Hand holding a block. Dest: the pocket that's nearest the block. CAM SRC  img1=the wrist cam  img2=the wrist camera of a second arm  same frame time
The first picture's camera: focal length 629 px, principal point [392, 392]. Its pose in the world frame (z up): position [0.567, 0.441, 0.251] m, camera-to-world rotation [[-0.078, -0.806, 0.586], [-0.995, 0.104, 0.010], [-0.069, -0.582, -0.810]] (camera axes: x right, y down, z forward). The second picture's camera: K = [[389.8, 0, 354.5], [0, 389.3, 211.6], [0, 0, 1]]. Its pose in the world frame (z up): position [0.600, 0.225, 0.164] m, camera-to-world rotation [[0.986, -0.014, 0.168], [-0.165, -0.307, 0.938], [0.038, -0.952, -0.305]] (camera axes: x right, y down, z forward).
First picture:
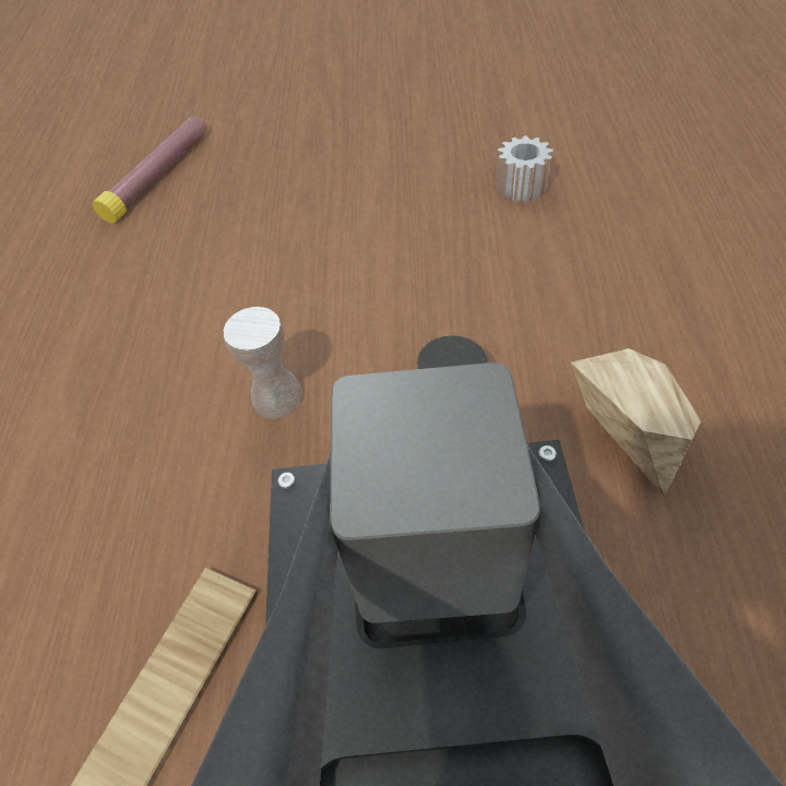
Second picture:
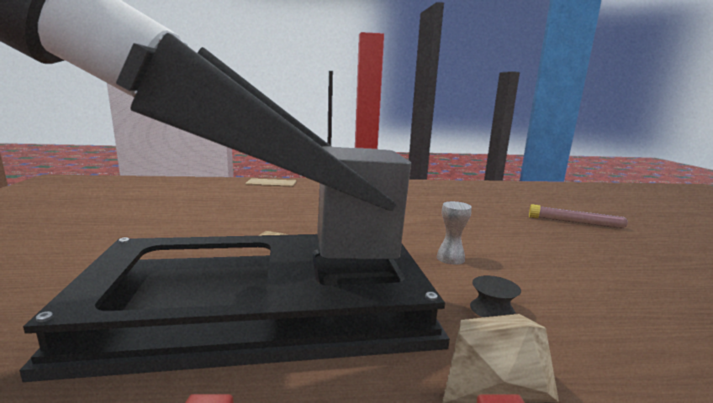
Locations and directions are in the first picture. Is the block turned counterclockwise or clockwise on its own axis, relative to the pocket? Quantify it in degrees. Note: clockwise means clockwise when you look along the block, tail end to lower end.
1.4° clockwise
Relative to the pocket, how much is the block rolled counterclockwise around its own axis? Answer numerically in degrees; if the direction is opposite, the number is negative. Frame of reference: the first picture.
-1.4
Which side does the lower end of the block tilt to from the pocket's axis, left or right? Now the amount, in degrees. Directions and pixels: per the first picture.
0.4° right
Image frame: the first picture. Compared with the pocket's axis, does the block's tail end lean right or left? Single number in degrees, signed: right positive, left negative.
-0.4
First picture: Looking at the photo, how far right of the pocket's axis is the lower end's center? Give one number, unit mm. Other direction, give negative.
0.0
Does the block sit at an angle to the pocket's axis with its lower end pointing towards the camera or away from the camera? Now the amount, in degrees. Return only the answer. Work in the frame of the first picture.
2.2° towards
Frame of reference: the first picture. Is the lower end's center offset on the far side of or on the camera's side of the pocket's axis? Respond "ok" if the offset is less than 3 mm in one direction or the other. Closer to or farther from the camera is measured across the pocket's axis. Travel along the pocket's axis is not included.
ok
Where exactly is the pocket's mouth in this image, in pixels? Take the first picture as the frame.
[434, 558]
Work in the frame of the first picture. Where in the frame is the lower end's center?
[433, 542]
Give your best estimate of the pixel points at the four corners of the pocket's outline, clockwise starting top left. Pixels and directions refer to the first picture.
[356, 499], [495, 484], [522, 627], [363, 643]
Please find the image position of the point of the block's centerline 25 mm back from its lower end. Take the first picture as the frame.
[430, 502]
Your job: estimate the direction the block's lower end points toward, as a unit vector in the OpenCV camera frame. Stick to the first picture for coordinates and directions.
[0.08, 0.61, 0.79]
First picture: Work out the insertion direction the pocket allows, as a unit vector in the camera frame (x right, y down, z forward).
[0.07, 0.58, 0.81]
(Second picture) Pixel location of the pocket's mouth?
[355, 264]
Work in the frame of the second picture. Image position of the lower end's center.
[356, 243]
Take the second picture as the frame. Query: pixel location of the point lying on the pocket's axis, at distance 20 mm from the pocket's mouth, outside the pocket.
[356, 233]
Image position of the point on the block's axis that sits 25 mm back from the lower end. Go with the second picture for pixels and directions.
[359, 203]
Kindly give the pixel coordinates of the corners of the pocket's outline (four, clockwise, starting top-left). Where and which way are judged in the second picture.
[314, 250], [383, 248], [403, 280], [320, 284]
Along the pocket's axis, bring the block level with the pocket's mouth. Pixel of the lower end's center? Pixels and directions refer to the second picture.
[355, 264]
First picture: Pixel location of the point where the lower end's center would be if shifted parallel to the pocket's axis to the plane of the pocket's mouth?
[433, 559]
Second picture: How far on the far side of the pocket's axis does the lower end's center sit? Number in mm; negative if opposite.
0.0
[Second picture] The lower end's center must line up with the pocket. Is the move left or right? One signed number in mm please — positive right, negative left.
0.2
